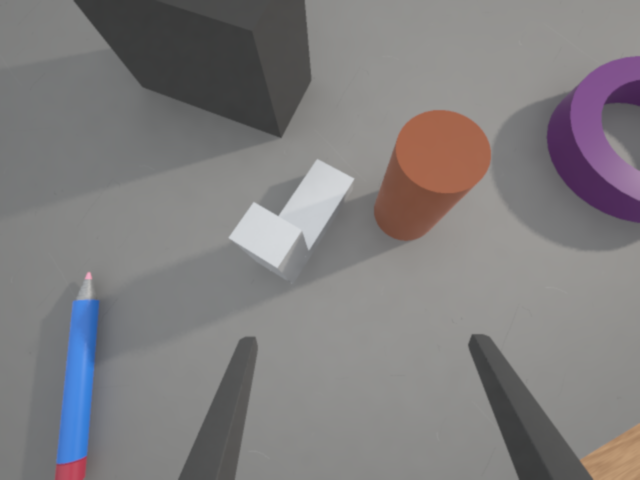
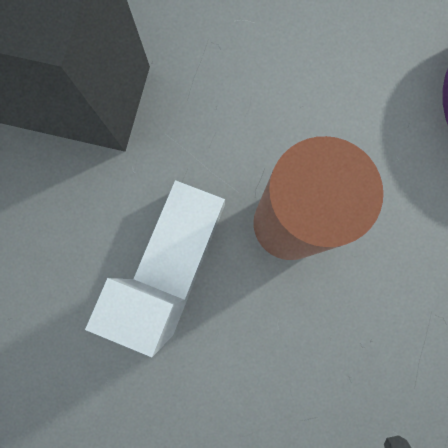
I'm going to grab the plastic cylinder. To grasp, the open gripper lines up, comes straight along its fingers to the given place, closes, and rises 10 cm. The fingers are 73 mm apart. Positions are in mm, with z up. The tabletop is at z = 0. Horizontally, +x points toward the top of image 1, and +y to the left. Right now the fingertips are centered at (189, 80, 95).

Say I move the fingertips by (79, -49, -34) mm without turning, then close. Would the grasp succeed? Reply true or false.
true
